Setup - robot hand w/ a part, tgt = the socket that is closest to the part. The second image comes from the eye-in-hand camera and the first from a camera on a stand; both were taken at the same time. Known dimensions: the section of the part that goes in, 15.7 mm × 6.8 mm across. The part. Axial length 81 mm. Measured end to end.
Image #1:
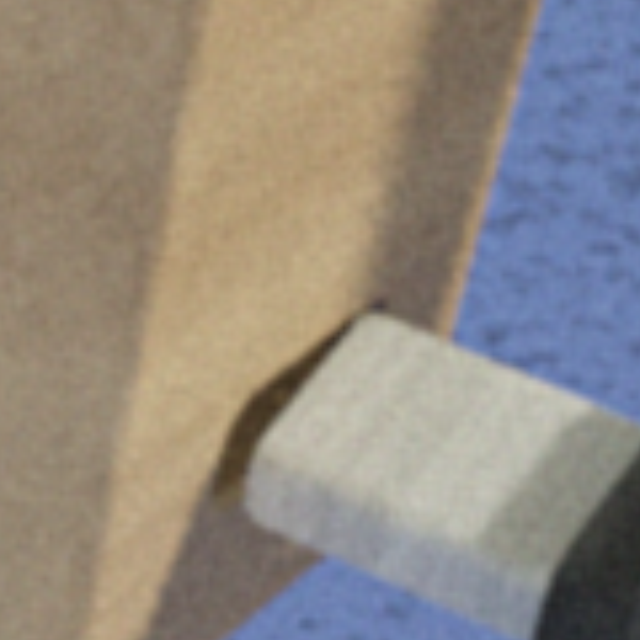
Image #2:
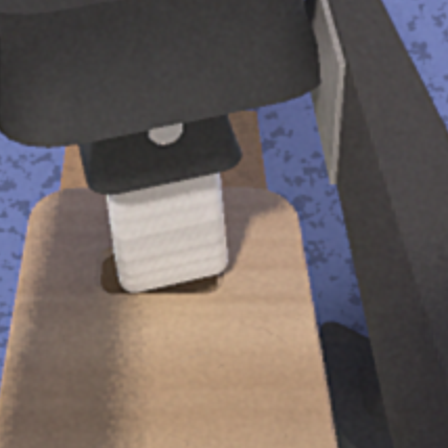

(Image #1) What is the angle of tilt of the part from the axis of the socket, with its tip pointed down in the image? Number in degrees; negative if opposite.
+4
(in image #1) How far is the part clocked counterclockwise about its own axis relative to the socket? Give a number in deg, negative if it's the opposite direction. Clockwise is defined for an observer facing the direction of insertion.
+12
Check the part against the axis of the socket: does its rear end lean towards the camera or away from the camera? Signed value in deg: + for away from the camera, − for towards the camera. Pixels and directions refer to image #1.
+4
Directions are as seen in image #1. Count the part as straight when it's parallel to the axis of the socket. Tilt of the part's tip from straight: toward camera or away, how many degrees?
Toward, 4°
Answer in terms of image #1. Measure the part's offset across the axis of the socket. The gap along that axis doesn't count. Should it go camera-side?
No.
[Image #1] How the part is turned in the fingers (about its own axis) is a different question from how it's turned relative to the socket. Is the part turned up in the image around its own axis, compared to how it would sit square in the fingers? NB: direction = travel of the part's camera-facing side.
No
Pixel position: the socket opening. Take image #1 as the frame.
x=299, y=405
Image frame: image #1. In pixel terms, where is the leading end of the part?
x=308, y=413
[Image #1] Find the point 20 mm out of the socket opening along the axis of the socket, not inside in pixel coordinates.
x=568, y=545
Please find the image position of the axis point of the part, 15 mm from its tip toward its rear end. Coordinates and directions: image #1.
x=521, y=506
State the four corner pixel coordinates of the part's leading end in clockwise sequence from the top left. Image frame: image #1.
x=372, y=305, x=362, y=375, x=244, y=521, x=251, y=453
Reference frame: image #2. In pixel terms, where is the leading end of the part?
x=172, y=266
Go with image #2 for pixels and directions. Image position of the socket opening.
x=159, y=269
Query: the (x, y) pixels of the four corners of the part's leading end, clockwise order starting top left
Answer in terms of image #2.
x=117, y=262, x=216, y=240, x=228, y=271, x=125, y=294
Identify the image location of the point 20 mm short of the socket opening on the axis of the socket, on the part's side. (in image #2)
x=159, y=156
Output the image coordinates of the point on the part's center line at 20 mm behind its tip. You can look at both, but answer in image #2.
x=159, y=153
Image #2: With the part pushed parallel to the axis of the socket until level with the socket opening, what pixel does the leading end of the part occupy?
x=172, y=275
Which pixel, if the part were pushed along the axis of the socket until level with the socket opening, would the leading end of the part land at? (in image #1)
x=287, y=402
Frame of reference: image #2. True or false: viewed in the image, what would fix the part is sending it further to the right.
False
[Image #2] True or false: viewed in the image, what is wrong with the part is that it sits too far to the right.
True
